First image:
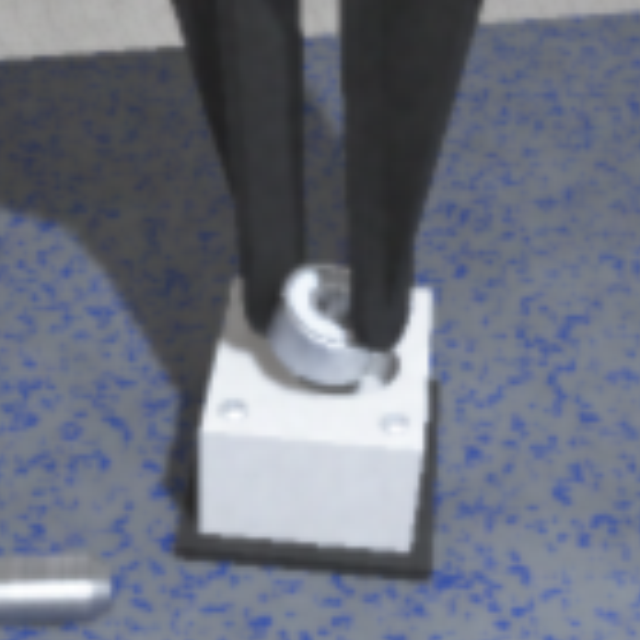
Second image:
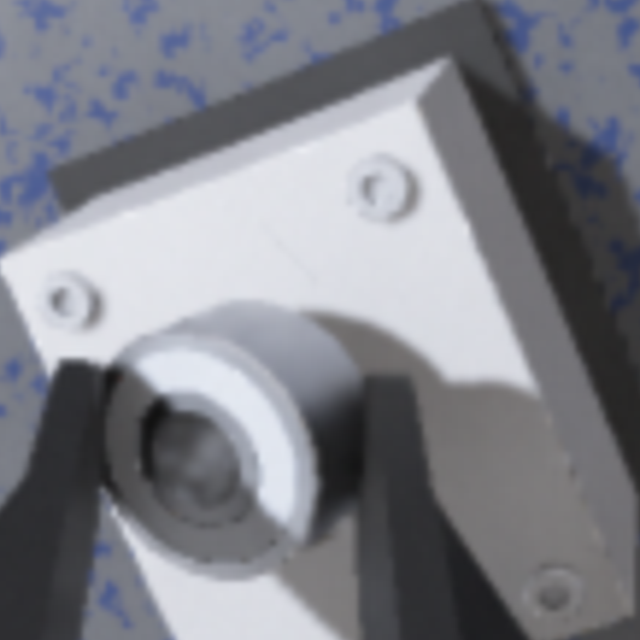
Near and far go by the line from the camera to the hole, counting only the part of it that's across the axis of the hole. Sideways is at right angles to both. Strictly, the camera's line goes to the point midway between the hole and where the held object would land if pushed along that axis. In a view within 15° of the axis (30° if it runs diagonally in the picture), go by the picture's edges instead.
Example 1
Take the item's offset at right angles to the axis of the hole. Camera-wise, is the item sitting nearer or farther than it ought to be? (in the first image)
nearer
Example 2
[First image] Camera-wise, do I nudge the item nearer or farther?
farther
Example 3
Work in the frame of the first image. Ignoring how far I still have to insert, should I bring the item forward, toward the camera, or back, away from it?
I should bring it back.
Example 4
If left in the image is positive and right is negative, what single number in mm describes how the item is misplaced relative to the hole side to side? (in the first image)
+5 mm
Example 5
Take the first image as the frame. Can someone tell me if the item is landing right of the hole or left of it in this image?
It's landing left of it.
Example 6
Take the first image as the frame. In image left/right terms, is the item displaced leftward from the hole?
Yes
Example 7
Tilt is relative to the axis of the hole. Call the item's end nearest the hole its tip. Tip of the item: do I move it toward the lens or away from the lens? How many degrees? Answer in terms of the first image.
Toward the lens, 9°
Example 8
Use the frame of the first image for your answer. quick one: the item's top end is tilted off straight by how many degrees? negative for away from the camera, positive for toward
+9°
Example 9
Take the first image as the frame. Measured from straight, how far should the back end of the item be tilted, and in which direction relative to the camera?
9°, away from the camera
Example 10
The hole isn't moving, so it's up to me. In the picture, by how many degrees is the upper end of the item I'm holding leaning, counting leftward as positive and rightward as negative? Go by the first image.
-15°
